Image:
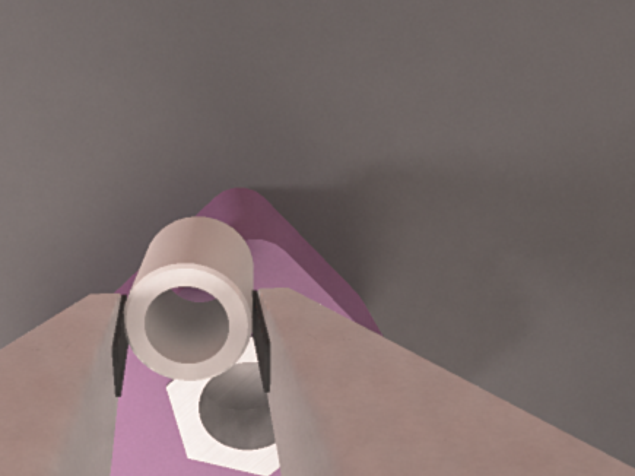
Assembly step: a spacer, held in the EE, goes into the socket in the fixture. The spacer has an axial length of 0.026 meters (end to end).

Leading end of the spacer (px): [198, 269]
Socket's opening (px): [249, 407]
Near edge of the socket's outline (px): [243, 362]
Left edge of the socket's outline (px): [198, 413]
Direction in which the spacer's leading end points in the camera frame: [0.11, -0.39, 0.91]
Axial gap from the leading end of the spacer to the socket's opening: 2.7 mm
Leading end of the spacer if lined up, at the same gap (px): [250, 413]
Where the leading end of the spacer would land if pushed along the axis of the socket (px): [198, 264]

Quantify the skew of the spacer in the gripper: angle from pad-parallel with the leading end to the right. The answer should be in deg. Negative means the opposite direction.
5.8

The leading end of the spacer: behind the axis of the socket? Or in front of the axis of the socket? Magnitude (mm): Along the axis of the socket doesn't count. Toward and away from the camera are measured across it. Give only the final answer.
In front, 33.7 mm

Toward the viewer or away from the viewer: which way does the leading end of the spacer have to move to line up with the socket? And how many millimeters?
Away, 33.7 mm

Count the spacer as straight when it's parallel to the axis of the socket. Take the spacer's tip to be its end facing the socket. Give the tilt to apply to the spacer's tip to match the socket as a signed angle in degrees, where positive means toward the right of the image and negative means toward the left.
-5.7°

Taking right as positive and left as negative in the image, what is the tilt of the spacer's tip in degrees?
5.7°
